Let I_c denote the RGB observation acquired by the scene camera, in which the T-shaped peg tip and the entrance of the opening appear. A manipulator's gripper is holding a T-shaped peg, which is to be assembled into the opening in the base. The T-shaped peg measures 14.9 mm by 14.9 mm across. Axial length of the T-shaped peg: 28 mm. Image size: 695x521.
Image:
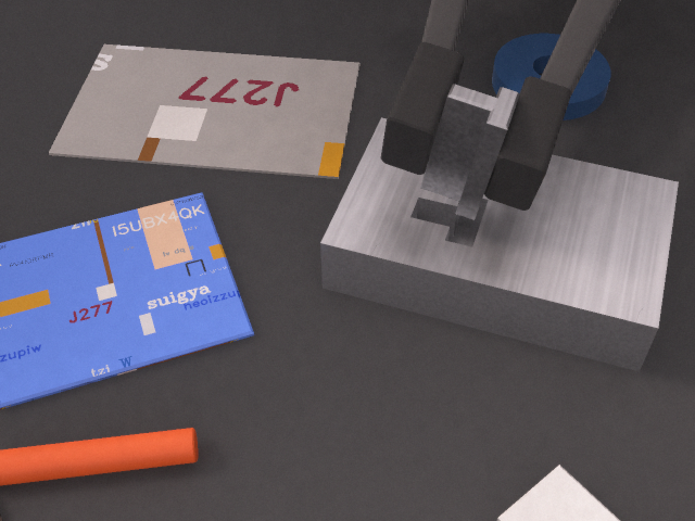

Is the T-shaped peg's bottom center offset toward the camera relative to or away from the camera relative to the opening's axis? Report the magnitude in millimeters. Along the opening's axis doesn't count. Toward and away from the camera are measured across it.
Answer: away, 1.7 mm

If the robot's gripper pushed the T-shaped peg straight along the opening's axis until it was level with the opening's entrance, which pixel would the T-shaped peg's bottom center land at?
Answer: (449, 210)

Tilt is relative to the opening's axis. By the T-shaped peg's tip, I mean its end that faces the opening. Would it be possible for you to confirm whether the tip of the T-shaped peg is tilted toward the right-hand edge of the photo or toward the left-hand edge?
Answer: It is tilted toward the left-hand edge.

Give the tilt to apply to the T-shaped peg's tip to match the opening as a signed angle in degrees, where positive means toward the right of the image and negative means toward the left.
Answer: +9°

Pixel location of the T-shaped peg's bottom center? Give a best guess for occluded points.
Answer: (451, 192)

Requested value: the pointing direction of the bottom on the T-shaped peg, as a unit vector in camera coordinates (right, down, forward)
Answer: [-0.16, 0.68, 0.72]

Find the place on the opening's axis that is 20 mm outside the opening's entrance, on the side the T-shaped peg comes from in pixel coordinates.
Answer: (454, 154)

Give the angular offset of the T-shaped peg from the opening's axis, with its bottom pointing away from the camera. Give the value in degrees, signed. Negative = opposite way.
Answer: -4

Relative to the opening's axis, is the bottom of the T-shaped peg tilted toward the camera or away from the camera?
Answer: toward

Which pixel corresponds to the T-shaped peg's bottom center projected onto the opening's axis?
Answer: (449, 197)

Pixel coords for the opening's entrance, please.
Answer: (447, 214)

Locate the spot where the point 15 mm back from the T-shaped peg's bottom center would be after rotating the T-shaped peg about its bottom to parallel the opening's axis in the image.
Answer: (457, 146)

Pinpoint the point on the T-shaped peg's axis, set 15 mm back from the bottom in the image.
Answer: (467, 145)

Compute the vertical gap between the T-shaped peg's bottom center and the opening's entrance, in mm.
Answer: 6.1 mm
